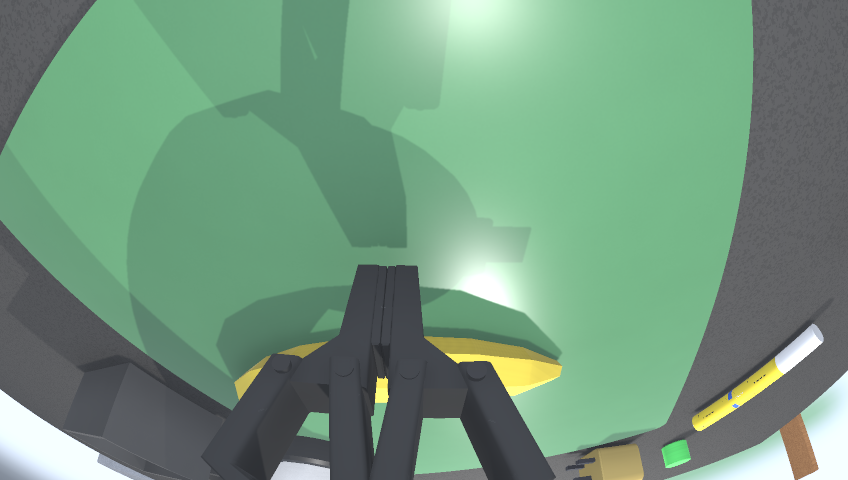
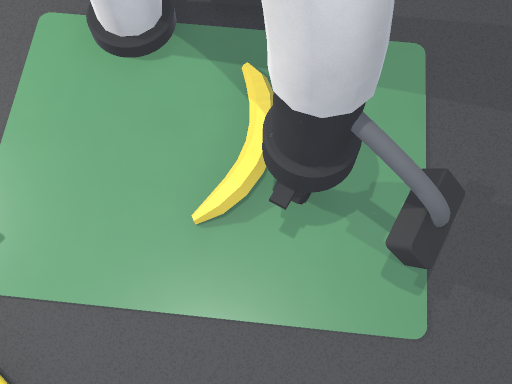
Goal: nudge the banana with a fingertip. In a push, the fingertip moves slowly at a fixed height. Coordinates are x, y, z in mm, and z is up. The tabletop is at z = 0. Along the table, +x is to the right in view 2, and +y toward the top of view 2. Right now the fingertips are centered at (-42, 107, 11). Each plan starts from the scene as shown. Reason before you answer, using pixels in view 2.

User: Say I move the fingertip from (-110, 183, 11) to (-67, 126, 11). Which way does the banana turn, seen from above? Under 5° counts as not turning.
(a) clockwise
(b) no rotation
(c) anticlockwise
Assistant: Center of mass: (250, 142)
Path: (228, 114) to (274, 169)
Looking along the push, its line passes 1 mm left of the center of mass.
The fingertip meets that side 44° from head-on, so it slides along it, and the force ends up left of the center of mass.
That turns it clockwise.
Answer: a

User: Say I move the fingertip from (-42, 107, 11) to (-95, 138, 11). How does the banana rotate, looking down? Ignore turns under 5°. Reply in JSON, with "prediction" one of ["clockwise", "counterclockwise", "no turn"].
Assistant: Center of mass: (250, 142)
Path: (302, 187) to (243, 157)
Looking along the push, its line passes 17 mm left of the center of mass.
Pushing on the left turns it clockwise.
Answer: {"prediction": "clockwise"}
